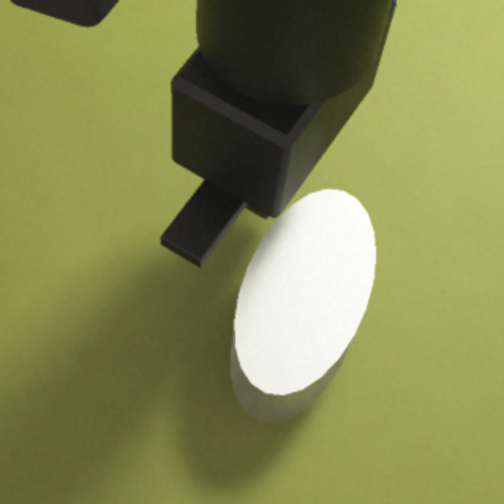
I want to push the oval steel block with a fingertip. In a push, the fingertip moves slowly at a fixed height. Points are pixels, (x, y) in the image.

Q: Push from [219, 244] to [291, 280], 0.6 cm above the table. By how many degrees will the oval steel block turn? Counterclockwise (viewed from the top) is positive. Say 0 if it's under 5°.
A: -10
